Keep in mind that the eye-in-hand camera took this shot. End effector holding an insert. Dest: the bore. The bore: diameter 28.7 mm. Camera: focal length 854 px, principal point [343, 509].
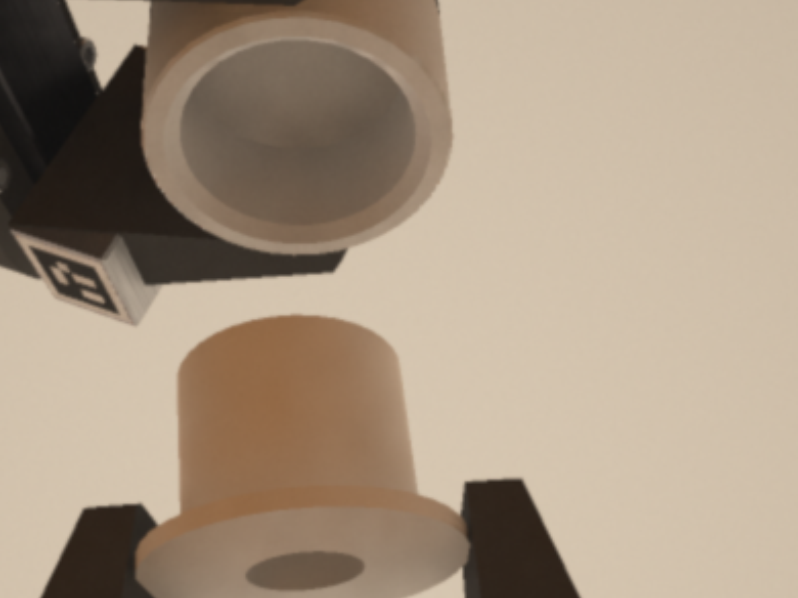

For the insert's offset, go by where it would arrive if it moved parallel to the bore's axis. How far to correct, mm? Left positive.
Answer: -1.6 mm
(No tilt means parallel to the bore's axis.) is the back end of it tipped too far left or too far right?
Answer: right
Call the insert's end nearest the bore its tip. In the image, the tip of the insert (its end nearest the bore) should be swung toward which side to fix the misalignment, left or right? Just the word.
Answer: right
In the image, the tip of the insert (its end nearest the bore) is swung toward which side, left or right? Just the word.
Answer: left
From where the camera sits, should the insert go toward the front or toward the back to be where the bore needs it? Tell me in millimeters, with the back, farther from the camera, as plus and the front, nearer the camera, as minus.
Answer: -3.7 mm
